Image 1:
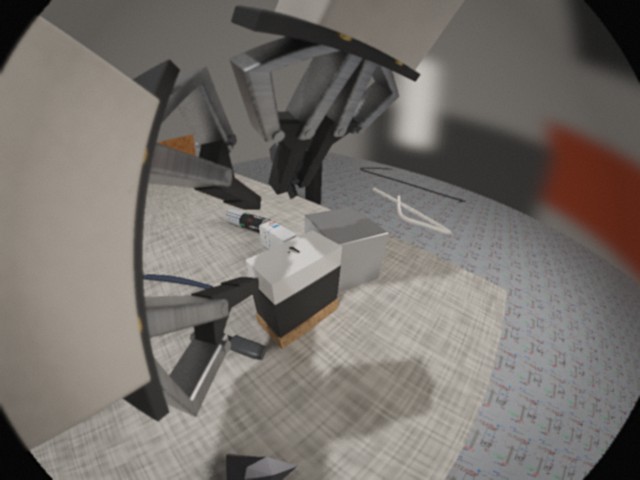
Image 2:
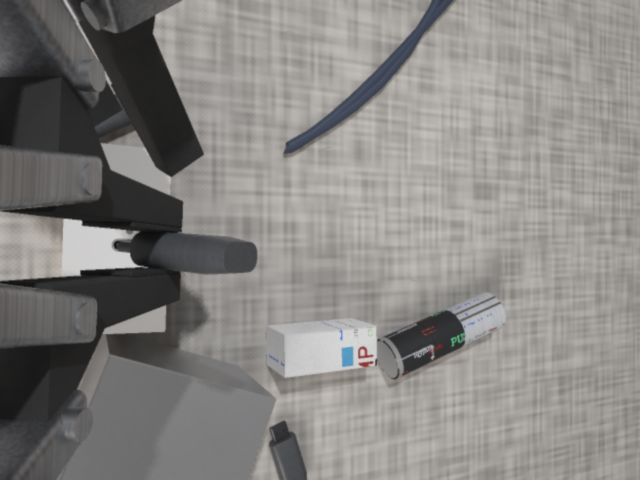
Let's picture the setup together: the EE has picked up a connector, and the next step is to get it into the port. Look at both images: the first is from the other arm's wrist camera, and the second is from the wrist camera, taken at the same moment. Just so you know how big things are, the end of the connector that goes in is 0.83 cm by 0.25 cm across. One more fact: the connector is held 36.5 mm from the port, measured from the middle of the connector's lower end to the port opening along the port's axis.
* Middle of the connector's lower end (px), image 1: (294, 197)
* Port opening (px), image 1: (294, 249)
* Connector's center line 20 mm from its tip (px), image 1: (282, 165)
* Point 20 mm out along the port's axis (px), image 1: (293, 222)
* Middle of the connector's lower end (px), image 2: (131, 246)
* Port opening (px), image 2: (129, 245)
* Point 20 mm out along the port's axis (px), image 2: (134, 246)
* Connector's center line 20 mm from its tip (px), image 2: (194, 252)
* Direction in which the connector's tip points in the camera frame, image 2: [-0.86, -0.06, 0.51]
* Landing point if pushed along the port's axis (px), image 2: (121, 244)
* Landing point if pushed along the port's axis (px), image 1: (296, 251)
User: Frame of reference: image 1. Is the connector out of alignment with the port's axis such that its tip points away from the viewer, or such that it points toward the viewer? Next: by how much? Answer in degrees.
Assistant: 30° toward
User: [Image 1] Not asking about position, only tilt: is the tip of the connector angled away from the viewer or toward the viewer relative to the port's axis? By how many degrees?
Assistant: 30° toward
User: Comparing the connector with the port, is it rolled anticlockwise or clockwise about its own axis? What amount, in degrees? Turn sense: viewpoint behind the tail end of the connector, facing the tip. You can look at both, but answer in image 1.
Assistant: 0°
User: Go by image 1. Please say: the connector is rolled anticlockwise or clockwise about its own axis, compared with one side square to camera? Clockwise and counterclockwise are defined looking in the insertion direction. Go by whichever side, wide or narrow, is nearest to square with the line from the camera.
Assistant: Anticlockwise
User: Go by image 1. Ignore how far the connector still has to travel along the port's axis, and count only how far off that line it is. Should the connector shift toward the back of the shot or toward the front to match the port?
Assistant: Toward the back
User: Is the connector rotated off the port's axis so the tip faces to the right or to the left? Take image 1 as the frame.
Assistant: Right
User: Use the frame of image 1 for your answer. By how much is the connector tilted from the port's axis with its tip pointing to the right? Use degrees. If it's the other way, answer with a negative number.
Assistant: +19
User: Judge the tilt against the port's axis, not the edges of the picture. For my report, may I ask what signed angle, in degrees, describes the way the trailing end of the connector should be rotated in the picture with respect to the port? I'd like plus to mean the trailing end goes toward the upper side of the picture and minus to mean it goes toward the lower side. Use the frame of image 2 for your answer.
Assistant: +3°
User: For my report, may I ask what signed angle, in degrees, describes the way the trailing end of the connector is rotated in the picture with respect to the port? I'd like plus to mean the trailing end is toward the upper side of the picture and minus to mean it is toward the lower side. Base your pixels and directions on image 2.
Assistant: -3°
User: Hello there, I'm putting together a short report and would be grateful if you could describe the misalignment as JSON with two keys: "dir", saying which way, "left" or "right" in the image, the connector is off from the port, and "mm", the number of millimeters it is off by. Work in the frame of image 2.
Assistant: {"dir": "left", "mm": 2}
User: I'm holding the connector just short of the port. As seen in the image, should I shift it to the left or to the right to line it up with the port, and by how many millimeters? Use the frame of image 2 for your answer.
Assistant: To the right, 2 mm
